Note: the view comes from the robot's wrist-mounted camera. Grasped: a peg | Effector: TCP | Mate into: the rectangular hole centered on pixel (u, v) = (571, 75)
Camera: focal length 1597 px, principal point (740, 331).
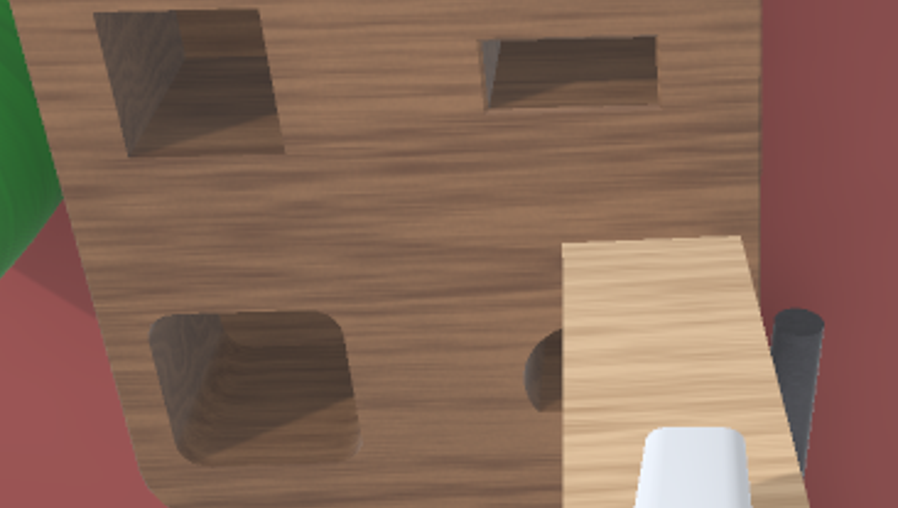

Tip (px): (652, 273)
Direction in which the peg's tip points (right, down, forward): [-0.10, -0.45, 0.89]
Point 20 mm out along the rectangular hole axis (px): (565, 140)
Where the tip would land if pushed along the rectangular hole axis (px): (652, 187)
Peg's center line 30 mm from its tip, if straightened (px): (654, 405)
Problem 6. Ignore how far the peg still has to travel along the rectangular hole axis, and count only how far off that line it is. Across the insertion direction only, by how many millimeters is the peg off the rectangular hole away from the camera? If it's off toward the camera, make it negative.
+17.6 mm
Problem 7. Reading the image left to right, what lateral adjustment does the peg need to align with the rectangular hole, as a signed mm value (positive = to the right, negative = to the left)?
-12.3 mm
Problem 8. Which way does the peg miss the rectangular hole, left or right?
right
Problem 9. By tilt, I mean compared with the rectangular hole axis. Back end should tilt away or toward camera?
away
